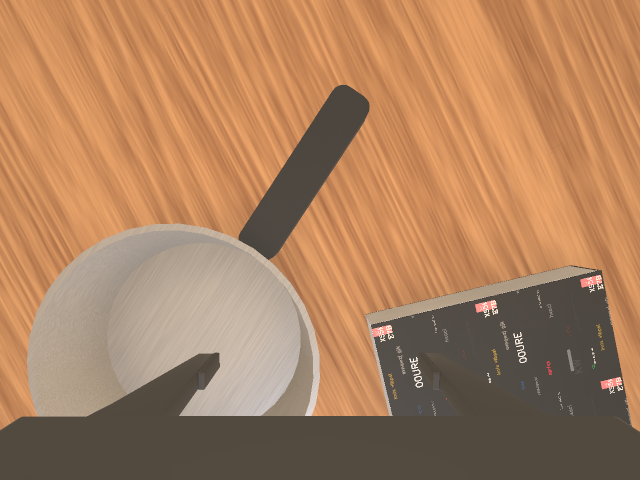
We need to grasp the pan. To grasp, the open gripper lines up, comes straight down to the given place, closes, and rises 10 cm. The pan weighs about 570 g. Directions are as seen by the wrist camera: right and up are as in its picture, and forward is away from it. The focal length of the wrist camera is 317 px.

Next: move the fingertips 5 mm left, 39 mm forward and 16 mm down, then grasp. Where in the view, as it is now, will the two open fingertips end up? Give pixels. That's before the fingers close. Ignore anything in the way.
(234, 361) and (384, 361)

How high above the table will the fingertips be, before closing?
58 mm

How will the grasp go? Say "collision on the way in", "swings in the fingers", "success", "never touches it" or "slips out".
never touches it
